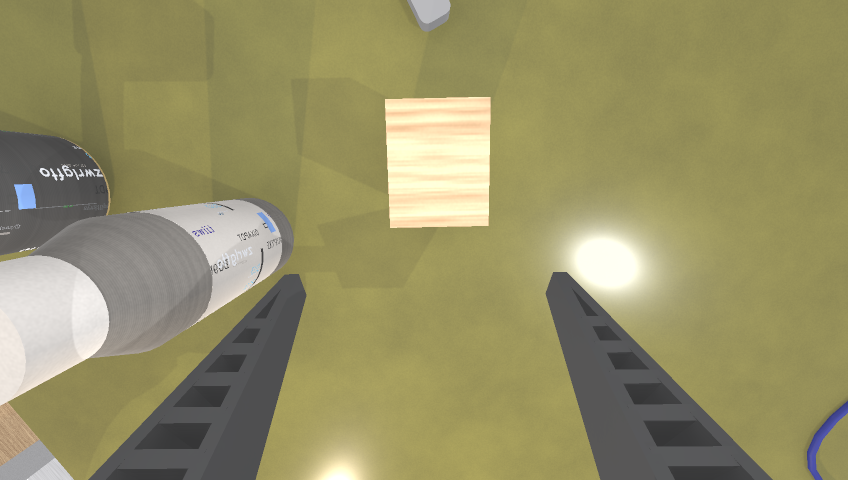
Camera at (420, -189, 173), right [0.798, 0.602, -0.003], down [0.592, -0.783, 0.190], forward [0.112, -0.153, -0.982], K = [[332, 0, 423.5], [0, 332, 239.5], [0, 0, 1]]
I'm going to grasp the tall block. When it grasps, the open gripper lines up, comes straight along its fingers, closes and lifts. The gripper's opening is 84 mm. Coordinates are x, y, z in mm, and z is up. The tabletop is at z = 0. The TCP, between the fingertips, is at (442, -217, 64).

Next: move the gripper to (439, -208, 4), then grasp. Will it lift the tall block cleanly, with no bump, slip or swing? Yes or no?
No

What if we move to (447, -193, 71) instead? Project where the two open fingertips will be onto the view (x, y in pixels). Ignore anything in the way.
(352, 242) and (620, 240)

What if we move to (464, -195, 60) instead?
(397, 268) and (636, 266)

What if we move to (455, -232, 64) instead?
(310, 338) and (548, 336)
